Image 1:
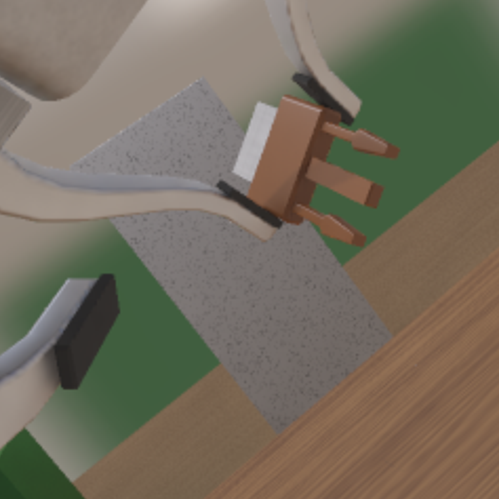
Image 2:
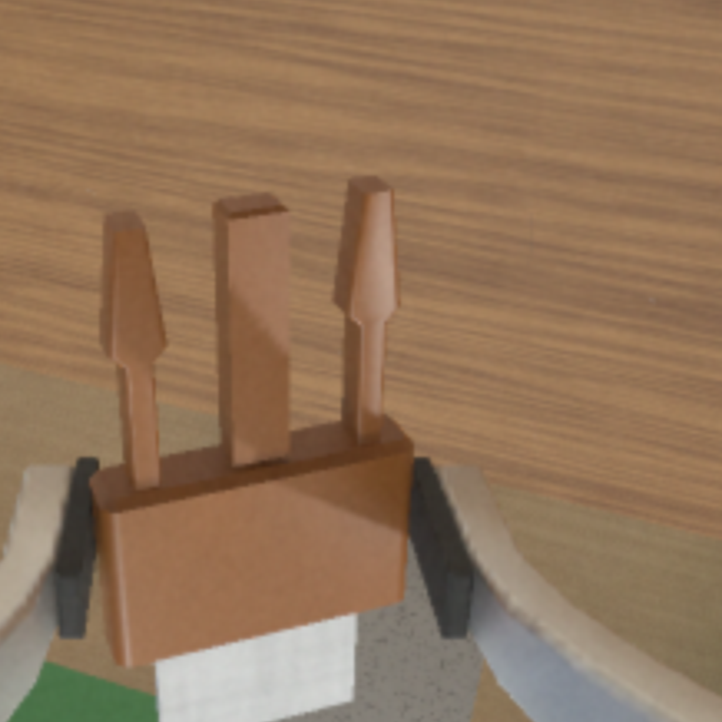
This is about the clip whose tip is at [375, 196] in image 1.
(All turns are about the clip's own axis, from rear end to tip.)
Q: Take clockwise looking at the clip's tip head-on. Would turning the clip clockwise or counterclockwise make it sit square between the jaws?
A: clockwise
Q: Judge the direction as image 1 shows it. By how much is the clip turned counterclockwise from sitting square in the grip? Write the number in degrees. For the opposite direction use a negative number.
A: 17
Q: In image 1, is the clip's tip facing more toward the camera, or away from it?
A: toward
